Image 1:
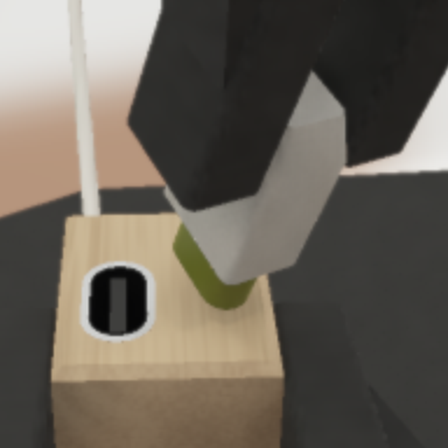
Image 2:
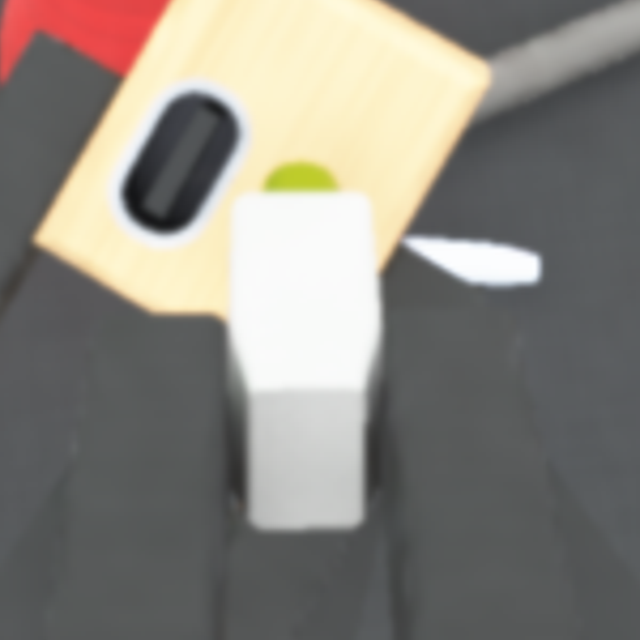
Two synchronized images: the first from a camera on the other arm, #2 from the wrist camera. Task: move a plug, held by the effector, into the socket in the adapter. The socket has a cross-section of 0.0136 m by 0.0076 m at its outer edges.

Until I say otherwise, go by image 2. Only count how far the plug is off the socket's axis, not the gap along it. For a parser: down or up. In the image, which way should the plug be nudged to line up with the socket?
up
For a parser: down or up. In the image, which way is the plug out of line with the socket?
down
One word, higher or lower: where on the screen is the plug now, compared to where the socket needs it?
lower
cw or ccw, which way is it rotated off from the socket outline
ccw
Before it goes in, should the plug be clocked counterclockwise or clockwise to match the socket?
clockwise
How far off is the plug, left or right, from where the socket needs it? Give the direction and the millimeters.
10.9 mm right
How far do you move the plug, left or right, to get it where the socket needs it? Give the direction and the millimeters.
10.9 mm left
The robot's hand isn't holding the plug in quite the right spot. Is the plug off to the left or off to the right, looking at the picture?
It's off to the right.
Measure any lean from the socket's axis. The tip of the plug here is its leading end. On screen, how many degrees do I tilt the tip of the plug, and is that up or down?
19°, down
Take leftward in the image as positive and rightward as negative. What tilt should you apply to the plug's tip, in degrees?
-5°
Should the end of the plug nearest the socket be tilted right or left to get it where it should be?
right
